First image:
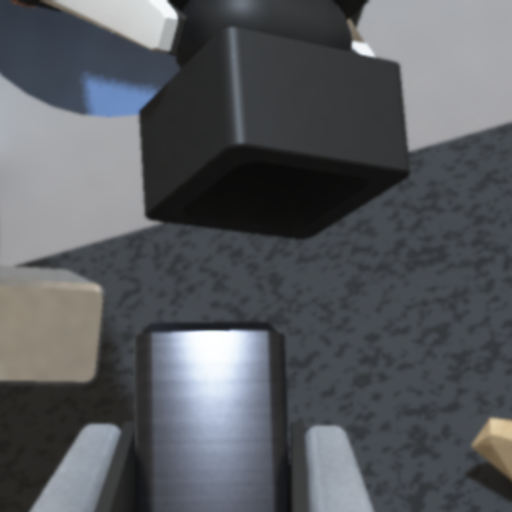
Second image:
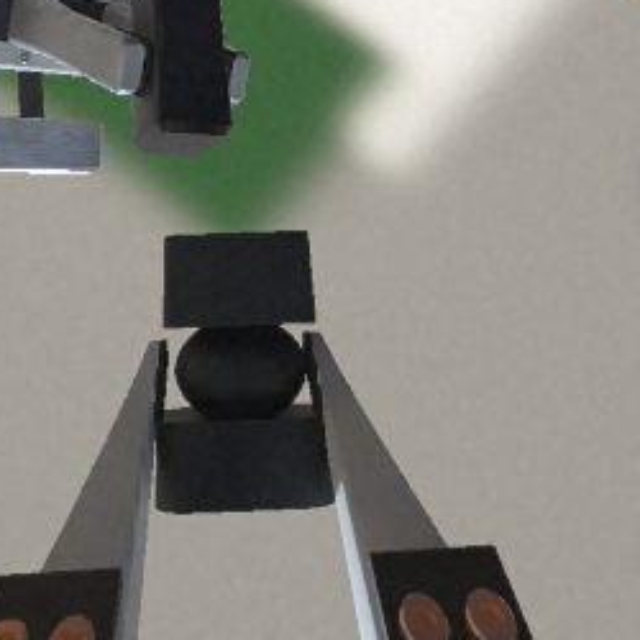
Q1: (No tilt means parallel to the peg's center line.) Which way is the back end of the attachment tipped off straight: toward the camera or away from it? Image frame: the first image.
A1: The back end is tipped toward the camera.

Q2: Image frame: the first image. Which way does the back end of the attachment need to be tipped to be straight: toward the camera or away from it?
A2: The back end needs to be tipped away from the camera.

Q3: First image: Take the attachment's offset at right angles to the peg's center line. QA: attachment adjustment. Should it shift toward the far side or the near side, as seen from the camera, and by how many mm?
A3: Near side, 4.2 mm

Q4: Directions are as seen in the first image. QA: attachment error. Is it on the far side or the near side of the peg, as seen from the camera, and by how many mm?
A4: Far side, 4.2 mm

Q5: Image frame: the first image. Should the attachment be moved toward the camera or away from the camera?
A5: toward the camera

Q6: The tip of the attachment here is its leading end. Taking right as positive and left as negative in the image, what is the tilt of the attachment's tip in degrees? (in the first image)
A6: 2.3°

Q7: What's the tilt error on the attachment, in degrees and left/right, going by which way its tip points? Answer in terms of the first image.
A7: 2.3° right

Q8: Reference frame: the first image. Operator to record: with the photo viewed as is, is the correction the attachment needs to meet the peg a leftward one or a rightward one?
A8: Leftward

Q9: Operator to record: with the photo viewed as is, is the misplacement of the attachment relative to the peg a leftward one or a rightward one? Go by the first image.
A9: Rightward
